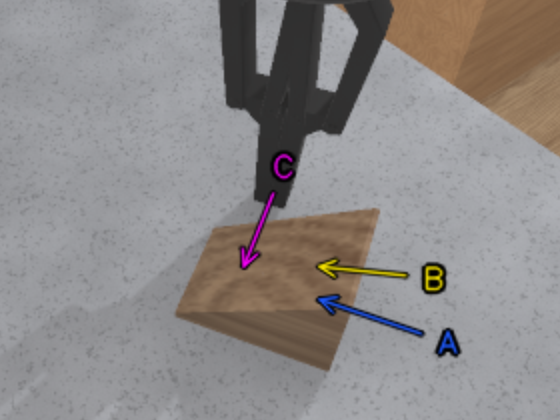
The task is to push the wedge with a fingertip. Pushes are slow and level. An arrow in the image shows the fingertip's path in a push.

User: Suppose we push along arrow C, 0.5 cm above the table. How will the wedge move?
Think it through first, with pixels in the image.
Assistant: The push goes from [273, 192] to [244, 266].
In the image, it goes mostly down.
The center of mass is at [293, 283]. Projected to the push's height, it's at [290, 297].
The push's line passes left of the center of mass.
Pushing down, left of the center of mass, turns it counterclockwise.
Answer: It slides, and turns counterclockwise by about 25° (seen from above).
